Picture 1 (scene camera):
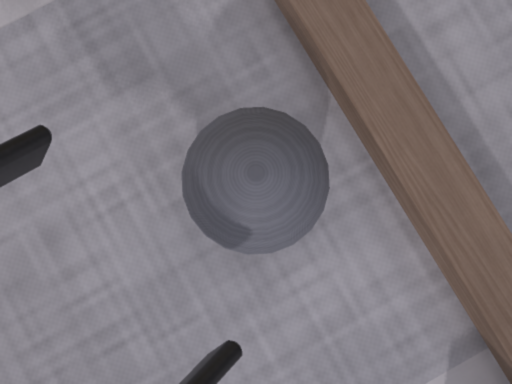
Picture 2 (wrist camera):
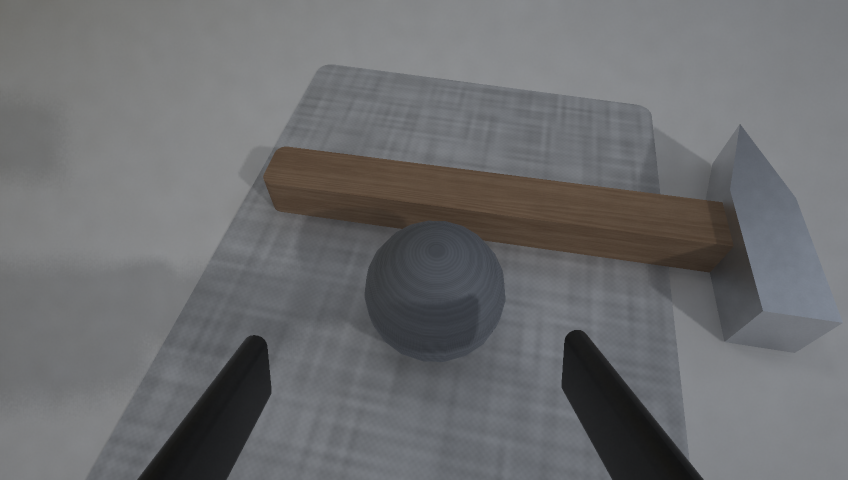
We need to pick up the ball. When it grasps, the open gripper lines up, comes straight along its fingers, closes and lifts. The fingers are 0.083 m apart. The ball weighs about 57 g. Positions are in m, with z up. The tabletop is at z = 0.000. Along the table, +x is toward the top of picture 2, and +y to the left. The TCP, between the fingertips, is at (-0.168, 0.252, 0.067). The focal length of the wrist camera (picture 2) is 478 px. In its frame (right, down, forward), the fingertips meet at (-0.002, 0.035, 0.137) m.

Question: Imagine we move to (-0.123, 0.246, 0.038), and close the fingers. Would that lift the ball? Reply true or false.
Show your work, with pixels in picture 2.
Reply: Open fingertips: (327, 282) and (540, 279)
Their height above the table: 0.038 m
Way in: clear.
The fingers overlap it by 0.021 m from their tips.
Width at the pads: 0.053 m
Once gripped, the pads press on it about 20° from head-on.
Weight: about 57 g
Center of mass: (434, 290)
The pads can hold that.
Answer: true

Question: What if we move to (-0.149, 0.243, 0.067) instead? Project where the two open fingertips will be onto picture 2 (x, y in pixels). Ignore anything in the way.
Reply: (312, 307) and (581, 303)

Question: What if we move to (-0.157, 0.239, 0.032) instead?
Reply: (336, 372) and (568, 368)
